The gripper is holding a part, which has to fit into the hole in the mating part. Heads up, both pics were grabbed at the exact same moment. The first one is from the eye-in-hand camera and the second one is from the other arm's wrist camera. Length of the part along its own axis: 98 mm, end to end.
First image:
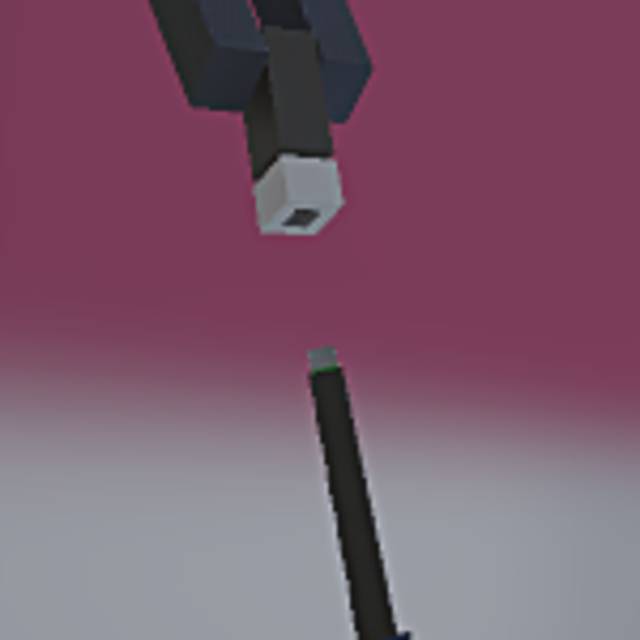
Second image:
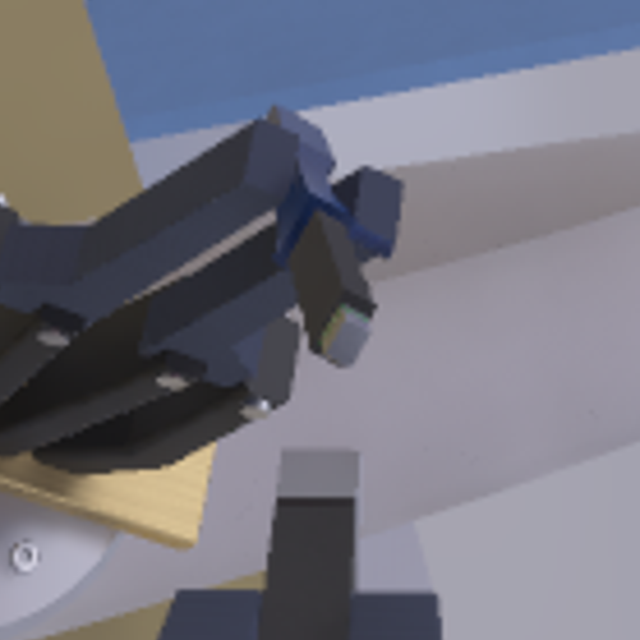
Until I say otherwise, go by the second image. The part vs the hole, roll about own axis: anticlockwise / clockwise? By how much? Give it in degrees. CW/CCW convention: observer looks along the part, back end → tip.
Unclear from this view: somewhere between 9° anticlockwise and 38° anticlockwise. A closer look or another angle would help.

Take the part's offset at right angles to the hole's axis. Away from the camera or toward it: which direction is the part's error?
Toward the camera.

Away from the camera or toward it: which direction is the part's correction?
Away from the camera.

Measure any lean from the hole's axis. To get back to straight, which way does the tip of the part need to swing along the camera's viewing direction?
Away from the camera

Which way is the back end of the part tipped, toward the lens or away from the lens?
Away from the lens

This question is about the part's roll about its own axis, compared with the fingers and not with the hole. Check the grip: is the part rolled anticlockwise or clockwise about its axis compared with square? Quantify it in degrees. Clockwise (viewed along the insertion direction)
Unclear from this view: probably between 16° clockwise and 13° anticlockwise. A closer look or another angle would help.

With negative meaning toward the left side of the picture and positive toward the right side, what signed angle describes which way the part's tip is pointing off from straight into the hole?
+7°

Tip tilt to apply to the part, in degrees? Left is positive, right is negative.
+7°
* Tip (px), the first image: x=323, y=358
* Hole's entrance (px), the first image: x=301, y=218
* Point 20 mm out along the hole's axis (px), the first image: x=327, y=383
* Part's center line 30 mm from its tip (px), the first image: x=368, y=587
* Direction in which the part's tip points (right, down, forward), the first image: [-0.27, -0.63, 0.73]
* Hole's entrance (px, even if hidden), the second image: x=321, y=486
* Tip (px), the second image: x=348, y=343
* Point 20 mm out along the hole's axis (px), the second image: x=335, y=340
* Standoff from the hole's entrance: 16 mm
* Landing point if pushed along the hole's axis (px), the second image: x=338, y=460
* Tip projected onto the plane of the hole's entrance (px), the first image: x=303, y=229
